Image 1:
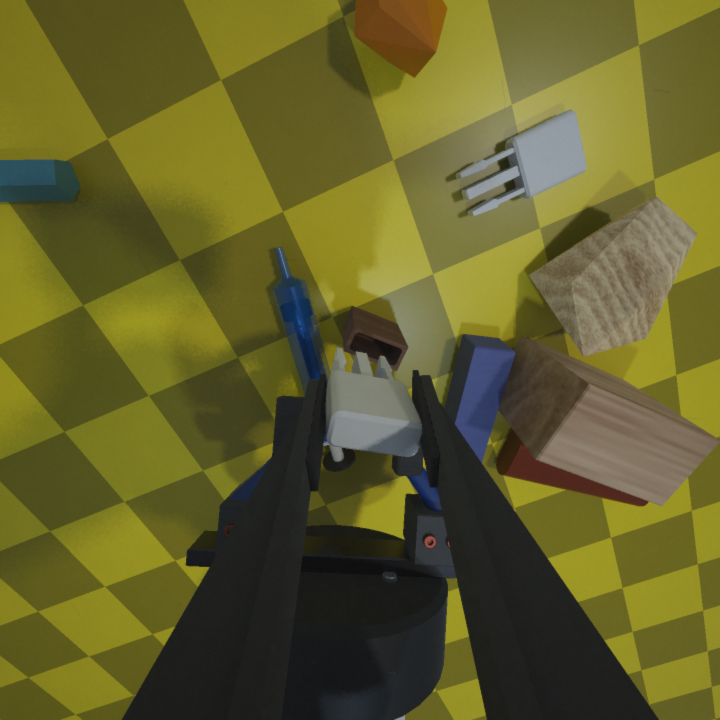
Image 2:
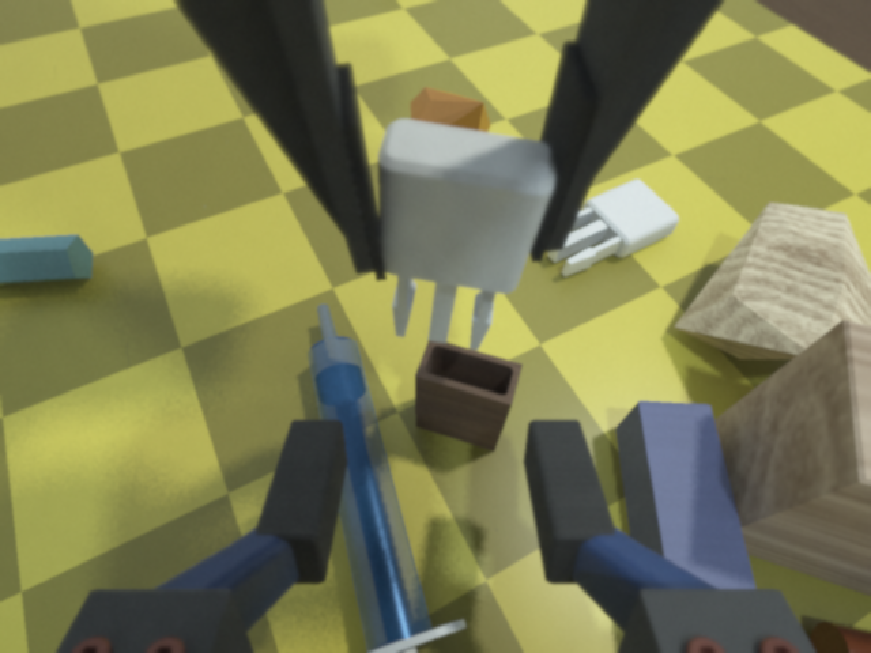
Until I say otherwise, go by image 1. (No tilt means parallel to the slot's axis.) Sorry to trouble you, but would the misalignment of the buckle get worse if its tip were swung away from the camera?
No

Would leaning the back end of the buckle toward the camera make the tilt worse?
No

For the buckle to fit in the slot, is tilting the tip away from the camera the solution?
Yes

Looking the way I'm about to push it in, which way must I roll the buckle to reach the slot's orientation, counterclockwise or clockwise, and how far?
Clockwise, 9°.

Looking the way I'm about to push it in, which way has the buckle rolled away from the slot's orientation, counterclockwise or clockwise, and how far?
Counterclockwise, 9°.

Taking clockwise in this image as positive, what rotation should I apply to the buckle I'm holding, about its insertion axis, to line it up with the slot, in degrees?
+9°

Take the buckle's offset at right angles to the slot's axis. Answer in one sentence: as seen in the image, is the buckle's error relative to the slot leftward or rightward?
Its error is leftward.

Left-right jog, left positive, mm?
-6.7 mm

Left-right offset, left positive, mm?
6.7 mm

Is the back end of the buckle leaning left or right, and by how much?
Right, 3°

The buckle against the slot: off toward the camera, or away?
toward the camera

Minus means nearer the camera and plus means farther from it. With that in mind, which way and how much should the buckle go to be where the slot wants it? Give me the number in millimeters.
+2.9 mm

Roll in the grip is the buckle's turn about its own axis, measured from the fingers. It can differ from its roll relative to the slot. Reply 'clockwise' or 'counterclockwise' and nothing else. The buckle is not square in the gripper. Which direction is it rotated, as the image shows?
clockwise
